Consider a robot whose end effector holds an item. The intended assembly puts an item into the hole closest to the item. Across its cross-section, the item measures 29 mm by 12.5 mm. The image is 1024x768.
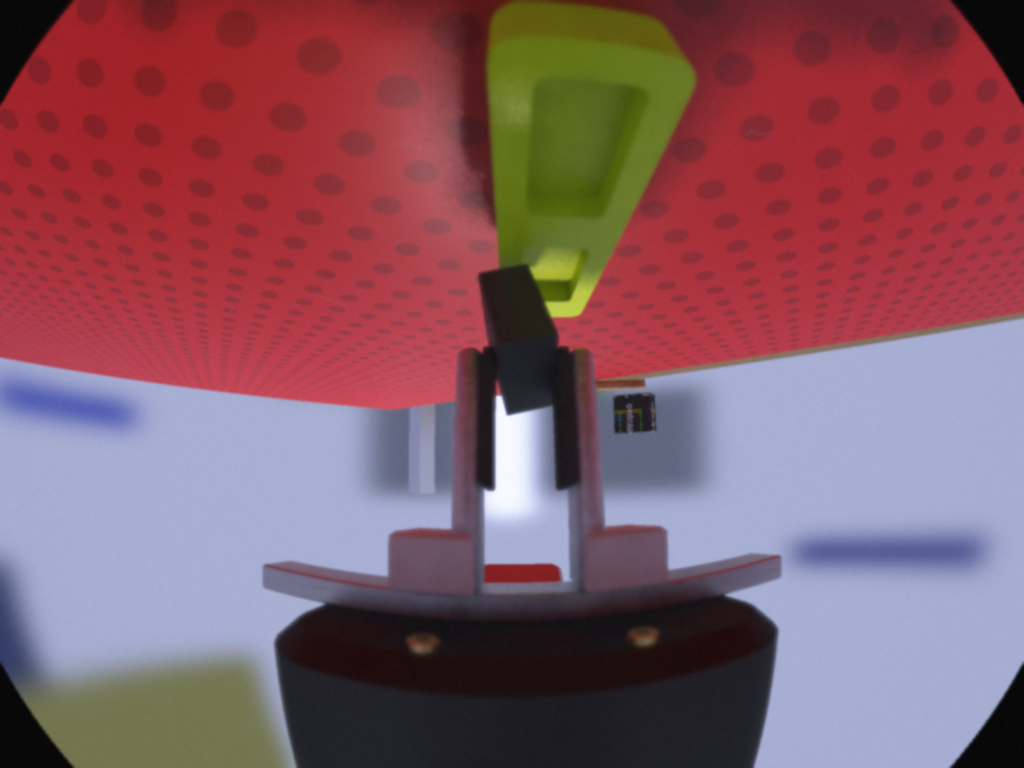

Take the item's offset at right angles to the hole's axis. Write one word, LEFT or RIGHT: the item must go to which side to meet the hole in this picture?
RIGHT
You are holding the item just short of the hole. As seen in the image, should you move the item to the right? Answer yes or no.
Yes
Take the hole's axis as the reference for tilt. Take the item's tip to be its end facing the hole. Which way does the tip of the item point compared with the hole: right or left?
Left
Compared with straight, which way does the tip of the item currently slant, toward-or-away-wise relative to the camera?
Away from the camera
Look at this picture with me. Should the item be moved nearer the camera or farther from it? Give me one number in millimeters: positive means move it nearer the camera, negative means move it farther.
+4 mm
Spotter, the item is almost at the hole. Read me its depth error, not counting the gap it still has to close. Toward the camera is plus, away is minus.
-4 mm
